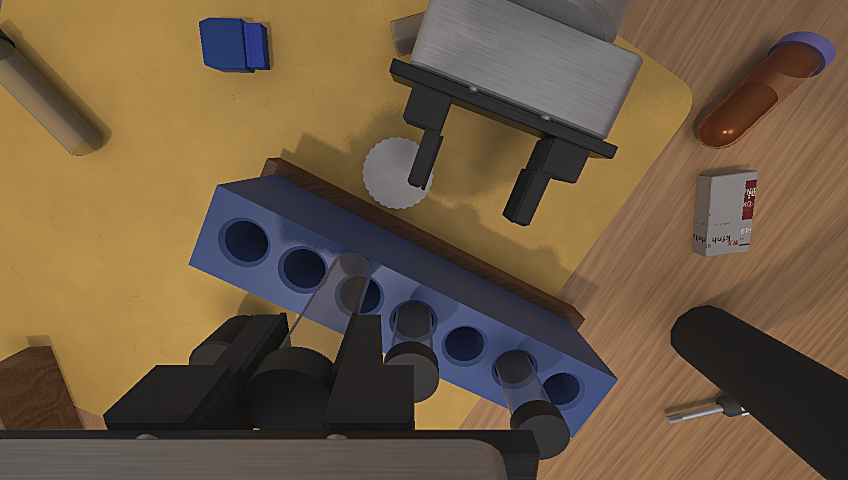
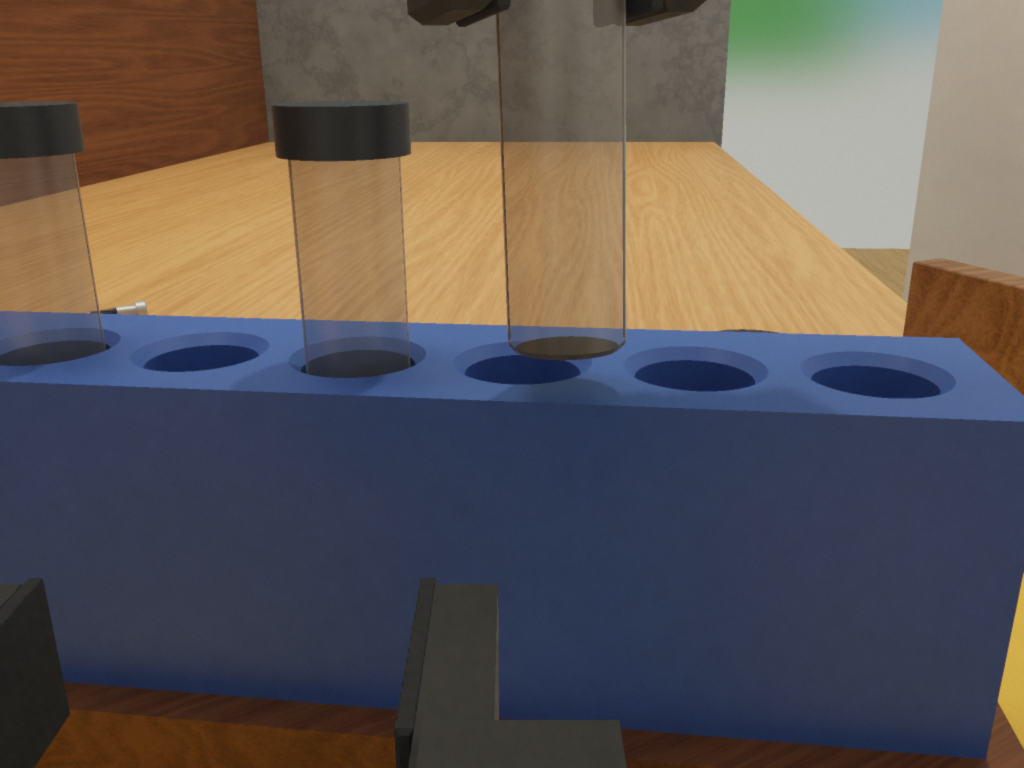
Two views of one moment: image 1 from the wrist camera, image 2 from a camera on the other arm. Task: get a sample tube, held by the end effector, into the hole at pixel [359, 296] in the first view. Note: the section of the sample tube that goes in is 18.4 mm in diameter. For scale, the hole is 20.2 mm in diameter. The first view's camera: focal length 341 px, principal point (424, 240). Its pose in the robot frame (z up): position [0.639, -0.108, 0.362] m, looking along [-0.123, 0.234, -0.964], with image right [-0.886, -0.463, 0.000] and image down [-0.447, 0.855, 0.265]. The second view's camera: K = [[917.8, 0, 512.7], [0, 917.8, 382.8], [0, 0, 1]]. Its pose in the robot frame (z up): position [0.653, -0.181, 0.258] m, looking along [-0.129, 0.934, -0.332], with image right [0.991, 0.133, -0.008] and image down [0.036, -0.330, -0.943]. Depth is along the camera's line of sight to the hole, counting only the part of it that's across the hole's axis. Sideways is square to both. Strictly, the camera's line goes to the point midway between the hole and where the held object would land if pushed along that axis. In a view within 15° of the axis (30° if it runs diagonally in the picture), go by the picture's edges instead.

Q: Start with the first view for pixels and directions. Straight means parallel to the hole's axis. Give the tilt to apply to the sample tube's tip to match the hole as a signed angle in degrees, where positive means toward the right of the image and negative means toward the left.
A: +2°
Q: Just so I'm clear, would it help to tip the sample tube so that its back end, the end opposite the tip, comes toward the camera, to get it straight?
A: Yes
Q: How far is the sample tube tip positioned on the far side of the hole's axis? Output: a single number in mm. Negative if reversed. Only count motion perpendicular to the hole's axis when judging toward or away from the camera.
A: -14
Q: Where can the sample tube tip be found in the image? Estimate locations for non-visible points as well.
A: (351, 270)
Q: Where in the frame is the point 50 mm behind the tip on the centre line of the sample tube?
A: (320, 337)
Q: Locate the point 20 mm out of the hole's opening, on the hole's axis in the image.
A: (351, 316)
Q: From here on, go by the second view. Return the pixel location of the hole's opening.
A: (522, 361)
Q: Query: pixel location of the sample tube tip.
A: (566, 347)
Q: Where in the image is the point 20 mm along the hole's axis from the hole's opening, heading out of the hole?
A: (521, 247)
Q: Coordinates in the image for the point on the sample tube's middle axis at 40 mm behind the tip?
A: (561, 77)
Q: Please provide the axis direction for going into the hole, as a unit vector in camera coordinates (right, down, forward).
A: [0.01, 0.94, 0.33]
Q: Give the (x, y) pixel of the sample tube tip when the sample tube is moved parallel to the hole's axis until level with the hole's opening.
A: (566, 390)
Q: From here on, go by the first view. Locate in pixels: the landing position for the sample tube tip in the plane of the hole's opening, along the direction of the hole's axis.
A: (355, 264)
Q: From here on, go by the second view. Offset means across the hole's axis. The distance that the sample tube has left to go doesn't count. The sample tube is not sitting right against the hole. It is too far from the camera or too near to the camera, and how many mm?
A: Too near to the camera, by 15 mm.
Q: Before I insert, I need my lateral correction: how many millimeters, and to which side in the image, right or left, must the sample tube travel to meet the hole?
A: 7 mm, left
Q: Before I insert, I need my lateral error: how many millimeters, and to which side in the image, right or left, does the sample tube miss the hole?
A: 7 mm, right
